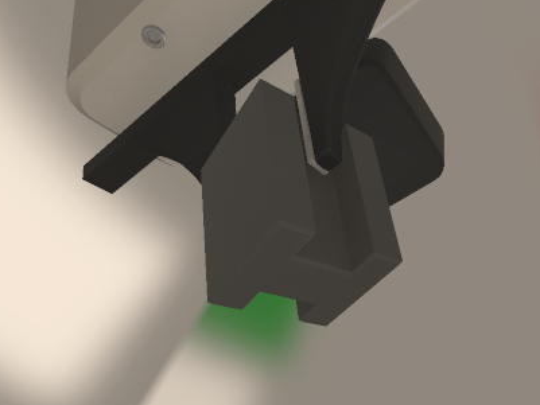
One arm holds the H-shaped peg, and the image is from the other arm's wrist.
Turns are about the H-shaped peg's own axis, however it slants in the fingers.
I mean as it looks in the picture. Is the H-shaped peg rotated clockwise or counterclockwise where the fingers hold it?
Counterclockwise
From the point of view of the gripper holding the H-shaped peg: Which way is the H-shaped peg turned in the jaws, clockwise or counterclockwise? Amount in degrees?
16 degrees clockwise
